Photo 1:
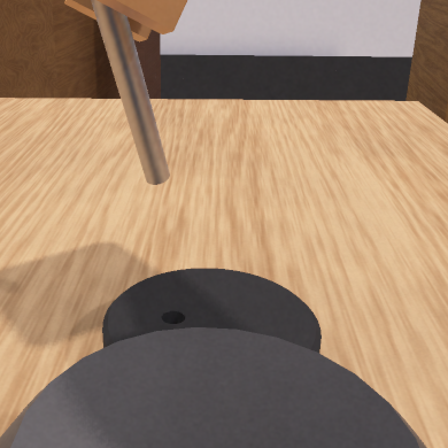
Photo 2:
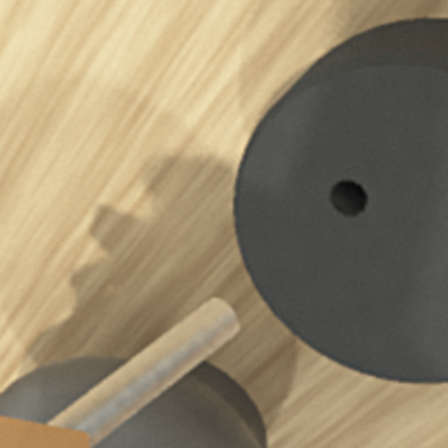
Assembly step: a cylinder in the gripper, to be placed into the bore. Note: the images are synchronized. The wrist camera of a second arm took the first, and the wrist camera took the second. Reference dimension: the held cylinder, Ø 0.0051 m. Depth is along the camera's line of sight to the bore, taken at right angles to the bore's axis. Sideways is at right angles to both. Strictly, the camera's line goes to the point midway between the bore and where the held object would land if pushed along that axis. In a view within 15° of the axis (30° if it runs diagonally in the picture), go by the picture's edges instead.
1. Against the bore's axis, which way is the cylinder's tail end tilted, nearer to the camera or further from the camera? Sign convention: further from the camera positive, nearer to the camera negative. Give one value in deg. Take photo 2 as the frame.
18.5

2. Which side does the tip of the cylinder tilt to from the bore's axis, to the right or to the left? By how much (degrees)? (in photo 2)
right, 11.8 degrees
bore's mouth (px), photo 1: [173, 317]
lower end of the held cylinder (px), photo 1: [157, 176]
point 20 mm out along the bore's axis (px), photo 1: [173, 237]
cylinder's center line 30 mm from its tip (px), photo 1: [119, 42]
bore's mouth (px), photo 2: [348, 198]
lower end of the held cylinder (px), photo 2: [223, 316]
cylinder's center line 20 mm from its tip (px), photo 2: [99, 412]
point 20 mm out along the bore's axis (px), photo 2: [292, 269]
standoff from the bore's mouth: 34.1 mm
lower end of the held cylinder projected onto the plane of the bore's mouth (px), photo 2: [326, 189]
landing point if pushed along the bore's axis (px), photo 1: [159, 319]

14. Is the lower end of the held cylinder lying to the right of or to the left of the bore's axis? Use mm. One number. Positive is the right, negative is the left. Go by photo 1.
-3.0

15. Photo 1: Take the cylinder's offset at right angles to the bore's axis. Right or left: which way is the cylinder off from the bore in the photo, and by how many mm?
Left, 3.0 mm
